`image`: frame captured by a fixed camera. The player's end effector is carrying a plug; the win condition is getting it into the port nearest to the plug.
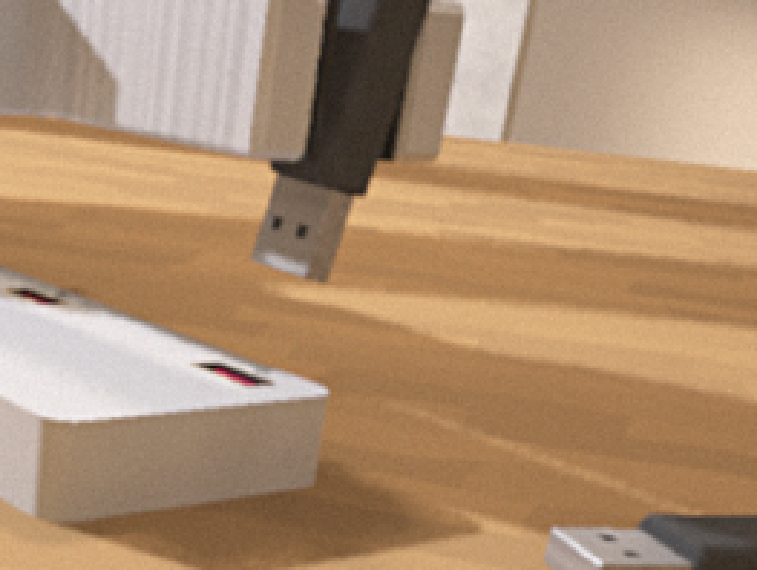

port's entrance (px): (232, 373)
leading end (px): (287, 271)
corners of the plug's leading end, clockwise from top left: (249, 259), (271, 265), (327, 284), (304, 278)
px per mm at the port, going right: 7.1
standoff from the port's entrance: 13.9 mm
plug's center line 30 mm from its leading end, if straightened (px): (322, 36)
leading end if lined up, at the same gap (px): (246, 273)
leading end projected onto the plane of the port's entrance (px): (273, 369)
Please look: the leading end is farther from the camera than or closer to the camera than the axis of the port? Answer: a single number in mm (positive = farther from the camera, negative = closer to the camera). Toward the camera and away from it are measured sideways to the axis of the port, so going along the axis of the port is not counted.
5.4
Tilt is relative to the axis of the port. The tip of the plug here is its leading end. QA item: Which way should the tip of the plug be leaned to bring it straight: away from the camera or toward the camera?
The tip should be leaned 7° away from the camera.
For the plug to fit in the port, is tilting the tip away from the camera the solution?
Yes
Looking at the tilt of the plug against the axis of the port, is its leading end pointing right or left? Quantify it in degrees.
left, 10°
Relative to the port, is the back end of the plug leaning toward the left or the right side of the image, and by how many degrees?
Toward the right side, 10 degrees
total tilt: 12°
